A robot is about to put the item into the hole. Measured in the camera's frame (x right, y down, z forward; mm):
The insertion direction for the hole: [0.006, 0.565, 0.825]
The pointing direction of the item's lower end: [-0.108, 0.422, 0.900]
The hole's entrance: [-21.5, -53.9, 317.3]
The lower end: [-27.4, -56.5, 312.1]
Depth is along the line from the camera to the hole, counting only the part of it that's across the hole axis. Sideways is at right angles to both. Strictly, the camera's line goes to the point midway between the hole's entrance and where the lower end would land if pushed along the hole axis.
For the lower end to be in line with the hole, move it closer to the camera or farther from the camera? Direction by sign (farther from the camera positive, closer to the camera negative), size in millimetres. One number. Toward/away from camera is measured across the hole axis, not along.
0.0
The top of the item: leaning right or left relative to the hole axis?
Right
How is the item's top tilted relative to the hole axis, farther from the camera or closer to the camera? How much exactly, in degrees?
10° closer
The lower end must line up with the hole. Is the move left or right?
Right
